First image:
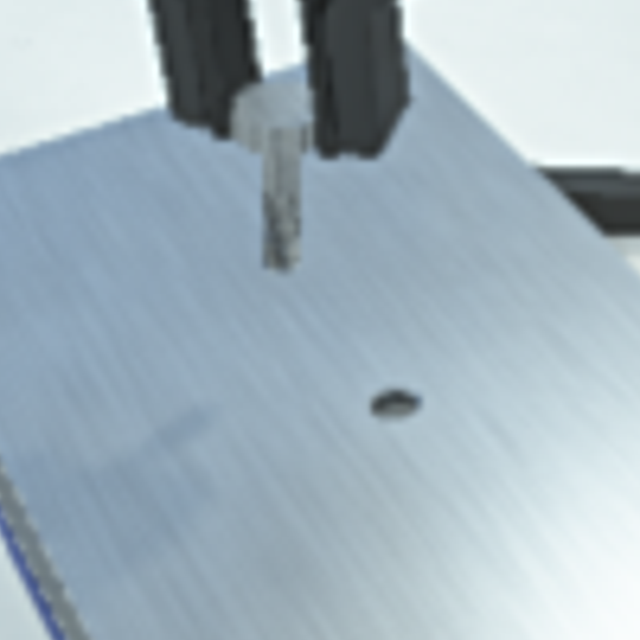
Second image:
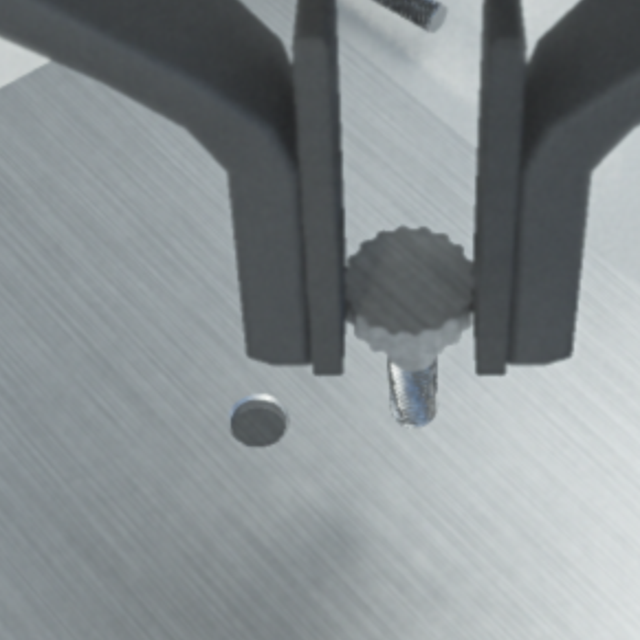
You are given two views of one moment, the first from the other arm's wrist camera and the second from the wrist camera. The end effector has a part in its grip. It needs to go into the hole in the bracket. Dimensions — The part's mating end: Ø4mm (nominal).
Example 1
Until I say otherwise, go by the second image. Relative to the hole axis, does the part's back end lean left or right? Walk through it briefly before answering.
Tip at (414, 408)
10 mm back along its center line: (411, 343)
If it were straight, that would be at (426, 339)
The difference has a component of 14.2 px left
At about 13.07 px/mm, that's 14.2 / 13.07 = 1.1 mm
Its back end leans asin(1.1 / 10) = 6° that way, so its tip points right
Answer: left

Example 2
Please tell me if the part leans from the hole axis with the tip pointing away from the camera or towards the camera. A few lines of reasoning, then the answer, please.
If it were straight, the part would be seen about 32° from end-on
It's seen about 29° from end-on
Its back end leans 32 - 29 = 3° towards the camera, so its tip points away from the camera
Answer: away

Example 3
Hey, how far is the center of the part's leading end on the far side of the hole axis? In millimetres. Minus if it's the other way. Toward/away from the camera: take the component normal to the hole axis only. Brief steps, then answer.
The second image: tip at (414, 408), hole at (258, 420)
The first image: tip at (282, 263), hole at (394, 403)
Let g be the gap along the axis, d the offset away from the second image's camera, and s the offset to the right in the second image
s ≈ 13.2 mm
In the second image it looks 1.0 mm out along the axis: 0.52 g + 0.85 d - 0.08 s = 1.0
In the first image it looks 15.6 mm out along the axis: 0.81 g - 0.52 d + 0.27 s = 15.6
Solving: g = 11.8 mm, d = -4.8 mm
Answer: -4.8
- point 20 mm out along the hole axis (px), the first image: (374, 237)
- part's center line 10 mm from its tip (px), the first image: (281, 179)
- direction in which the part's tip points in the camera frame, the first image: [0.06, 0.83, 0.56]
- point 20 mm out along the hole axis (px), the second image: (260, 289)
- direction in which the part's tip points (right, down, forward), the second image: [0.02, 0.57, 0.82]
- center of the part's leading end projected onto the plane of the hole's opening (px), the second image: (401, 479)
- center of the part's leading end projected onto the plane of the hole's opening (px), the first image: (296, 357)
